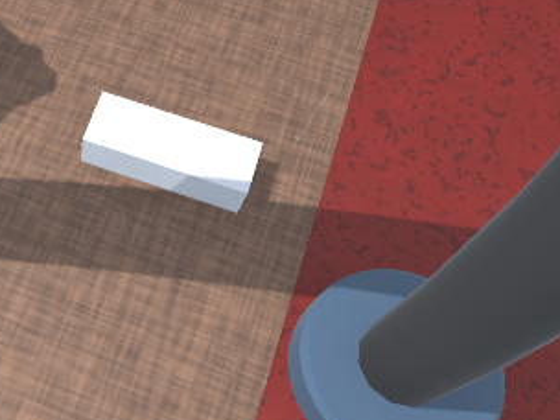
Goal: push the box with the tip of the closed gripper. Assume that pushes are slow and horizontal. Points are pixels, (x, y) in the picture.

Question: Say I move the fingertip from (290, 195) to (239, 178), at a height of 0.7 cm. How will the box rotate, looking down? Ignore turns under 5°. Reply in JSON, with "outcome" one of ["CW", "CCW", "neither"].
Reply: {"outcome": "neither"}
